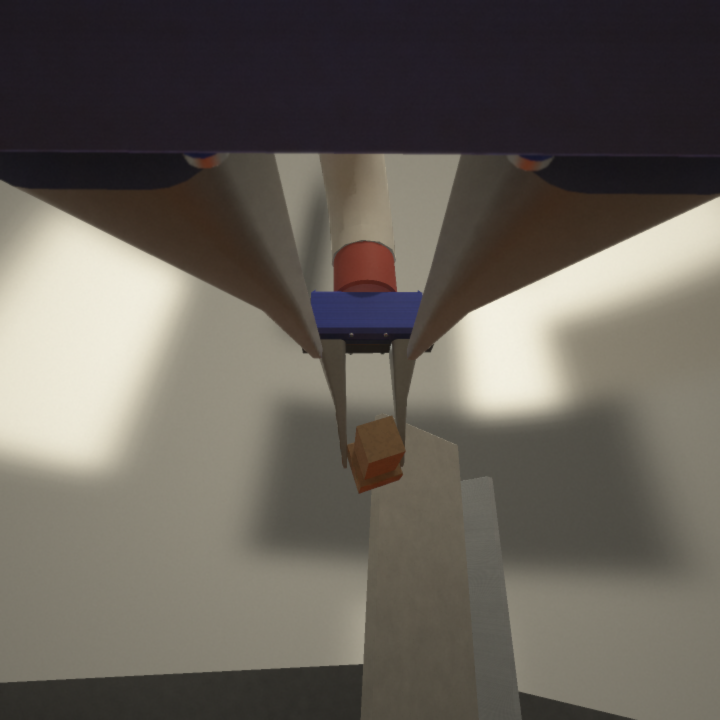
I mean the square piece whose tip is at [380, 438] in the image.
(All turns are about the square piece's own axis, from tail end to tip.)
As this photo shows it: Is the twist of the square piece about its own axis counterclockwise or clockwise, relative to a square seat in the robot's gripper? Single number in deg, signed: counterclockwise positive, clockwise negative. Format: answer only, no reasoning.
17
